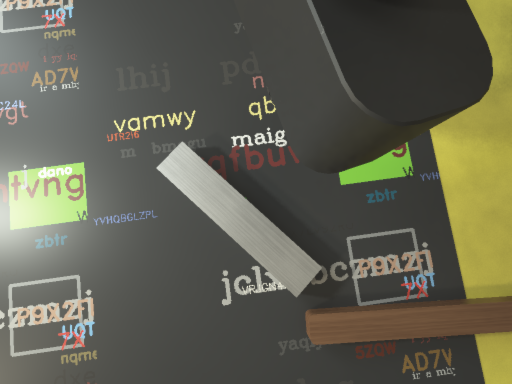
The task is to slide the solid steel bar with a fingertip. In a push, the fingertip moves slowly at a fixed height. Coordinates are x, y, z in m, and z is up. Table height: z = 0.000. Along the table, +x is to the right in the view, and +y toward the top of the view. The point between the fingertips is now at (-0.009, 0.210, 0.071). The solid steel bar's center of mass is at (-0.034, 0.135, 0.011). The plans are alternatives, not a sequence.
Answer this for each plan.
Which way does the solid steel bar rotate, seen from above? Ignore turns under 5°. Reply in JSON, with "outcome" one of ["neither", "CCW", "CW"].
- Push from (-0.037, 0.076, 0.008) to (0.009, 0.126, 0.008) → {"outcome": "CCW"}
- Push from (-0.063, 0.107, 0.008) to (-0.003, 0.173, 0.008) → {"outcome": "CW"}
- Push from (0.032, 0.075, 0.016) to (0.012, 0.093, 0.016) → {"outcome": "neither"}
